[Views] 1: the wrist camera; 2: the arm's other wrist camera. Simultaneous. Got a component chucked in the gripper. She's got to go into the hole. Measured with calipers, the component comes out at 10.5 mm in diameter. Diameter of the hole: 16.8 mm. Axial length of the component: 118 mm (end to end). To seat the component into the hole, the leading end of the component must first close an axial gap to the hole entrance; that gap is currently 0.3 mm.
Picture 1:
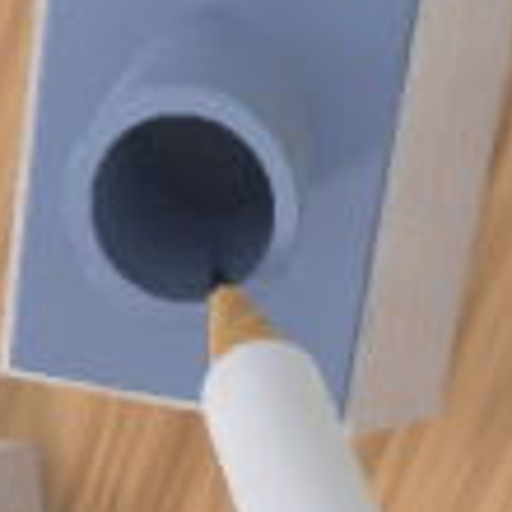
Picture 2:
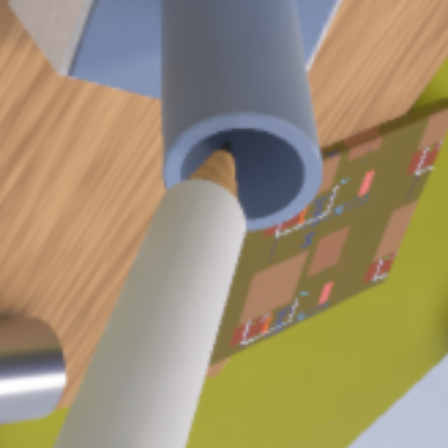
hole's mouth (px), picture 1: (182, 209)
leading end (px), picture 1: (215, 272)
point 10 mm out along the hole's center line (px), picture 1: (173, 233)
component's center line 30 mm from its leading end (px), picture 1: (284, 451)
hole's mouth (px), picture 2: (242, 175)
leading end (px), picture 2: (227, 144)
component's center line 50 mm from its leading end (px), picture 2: (149, 365)
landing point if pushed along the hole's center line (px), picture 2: (227, 143)
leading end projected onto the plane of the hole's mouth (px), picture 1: (215, 271)
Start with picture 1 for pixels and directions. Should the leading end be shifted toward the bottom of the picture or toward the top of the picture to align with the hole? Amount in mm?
up, 5.5 mm
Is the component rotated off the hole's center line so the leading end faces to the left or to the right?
left
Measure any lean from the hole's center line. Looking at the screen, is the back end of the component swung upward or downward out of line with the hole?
downward
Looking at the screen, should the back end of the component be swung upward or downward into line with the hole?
upward
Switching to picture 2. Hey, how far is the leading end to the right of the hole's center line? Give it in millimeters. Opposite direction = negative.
-1.6
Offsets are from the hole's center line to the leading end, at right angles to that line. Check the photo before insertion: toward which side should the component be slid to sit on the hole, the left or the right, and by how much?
The right, 1.6 mm
